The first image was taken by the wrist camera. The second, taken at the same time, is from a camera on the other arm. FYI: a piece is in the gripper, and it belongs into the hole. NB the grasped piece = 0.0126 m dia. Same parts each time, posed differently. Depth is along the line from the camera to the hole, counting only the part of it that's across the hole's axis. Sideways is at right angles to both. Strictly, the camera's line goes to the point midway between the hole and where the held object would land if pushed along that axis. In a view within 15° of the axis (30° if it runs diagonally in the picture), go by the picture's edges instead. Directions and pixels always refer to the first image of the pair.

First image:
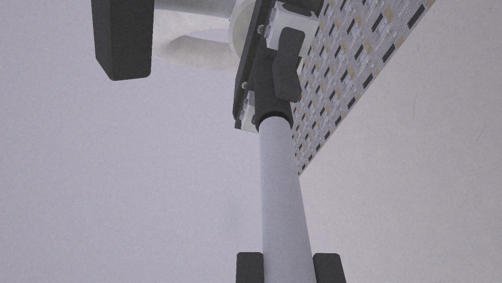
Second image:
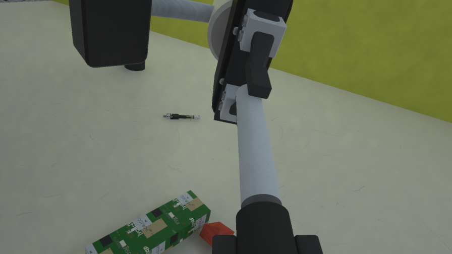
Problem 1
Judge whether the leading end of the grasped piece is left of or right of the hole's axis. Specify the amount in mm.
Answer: Left, 0.1 mm

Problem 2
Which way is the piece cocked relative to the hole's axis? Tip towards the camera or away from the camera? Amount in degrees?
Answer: 0°

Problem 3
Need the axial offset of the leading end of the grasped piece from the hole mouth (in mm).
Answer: 3.3 mm

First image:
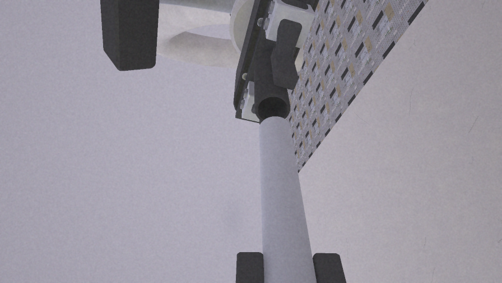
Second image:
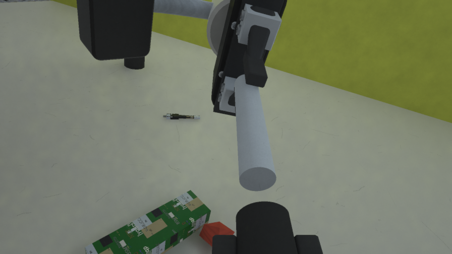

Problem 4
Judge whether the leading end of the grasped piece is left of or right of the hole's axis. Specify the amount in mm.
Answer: 0.0 mm

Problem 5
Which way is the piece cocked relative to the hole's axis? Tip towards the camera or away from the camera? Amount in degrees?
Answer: 0°

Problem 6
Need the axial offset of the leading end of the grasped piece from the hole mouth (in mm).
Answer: 13.9 mm

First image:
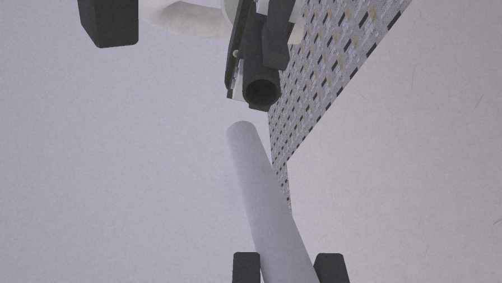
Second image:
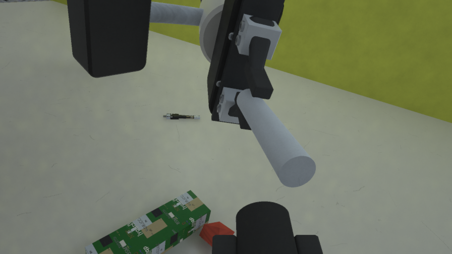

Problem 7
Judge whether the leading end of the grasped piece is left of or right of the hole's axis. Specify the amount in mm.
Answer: Left, 8.2 mm

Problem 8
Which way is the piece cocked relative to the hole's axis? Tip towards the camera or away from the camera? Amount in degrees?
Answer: Away, 7°

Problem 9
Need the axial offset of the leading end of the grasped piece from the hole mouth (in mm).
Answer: 12.8 mm

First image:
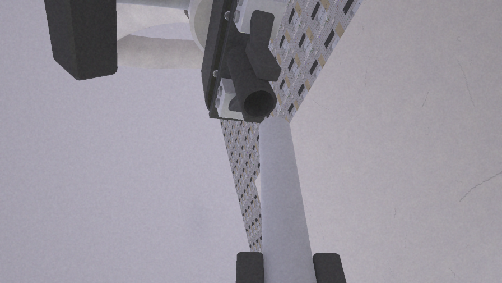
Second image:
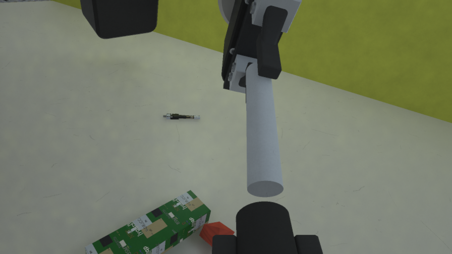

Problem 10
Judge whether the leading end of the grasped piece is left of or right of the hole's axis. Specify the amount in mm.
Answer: Right, 1.9 mm

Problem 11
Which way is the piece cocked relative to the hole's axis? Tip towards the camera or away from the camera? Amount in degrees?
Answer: Away, 5°

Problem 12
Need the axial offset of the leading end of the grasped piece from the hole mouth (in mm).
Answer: 13.2 mm

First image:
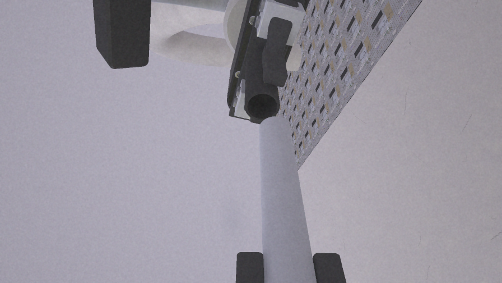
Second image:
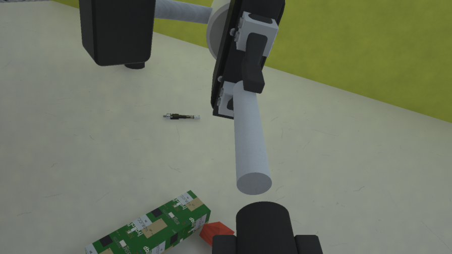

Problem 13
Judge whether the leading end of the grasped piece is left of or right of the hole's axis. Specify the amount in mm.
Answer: Right, 4.4 mm

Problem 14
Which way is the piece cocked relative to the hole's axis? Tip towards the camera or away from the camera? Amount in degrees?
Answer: 0°

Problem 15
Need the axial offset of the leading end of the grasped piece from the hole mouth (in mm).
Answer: 15.6 mm
